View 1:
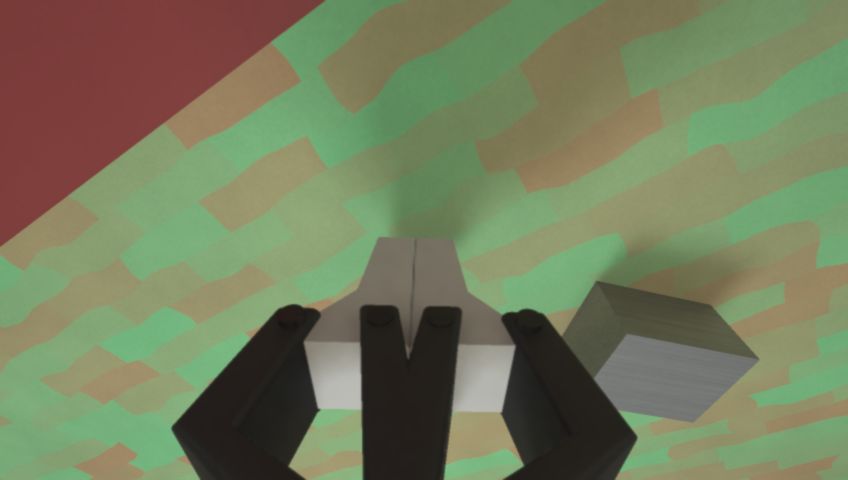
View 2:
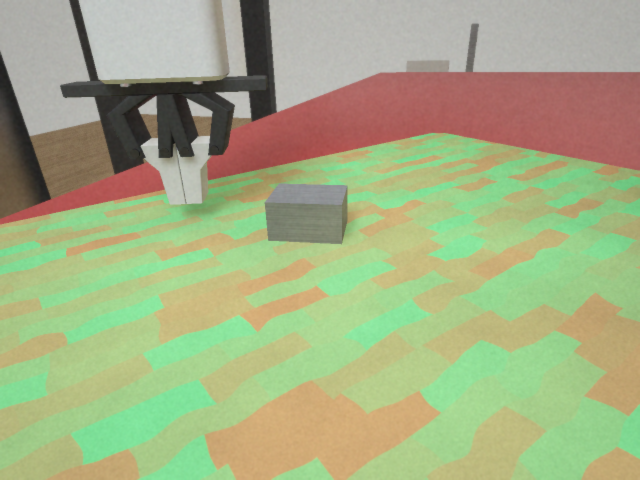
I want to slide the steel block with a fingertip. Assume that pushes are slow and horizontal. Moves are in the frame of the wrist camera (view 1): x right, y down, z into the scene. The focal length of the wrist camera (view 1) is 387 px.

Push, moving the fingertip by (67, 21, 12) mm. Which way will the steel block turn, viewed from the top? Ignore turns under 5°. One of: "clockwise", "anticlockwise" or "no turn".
clockwise

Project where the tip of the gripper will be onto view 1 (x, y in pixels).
(654, 338)

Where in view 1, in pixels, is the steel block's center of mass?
(645, 352)

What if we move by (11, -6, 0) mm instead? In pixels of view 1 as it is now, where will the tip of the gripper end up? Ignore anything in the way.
(458, 246)
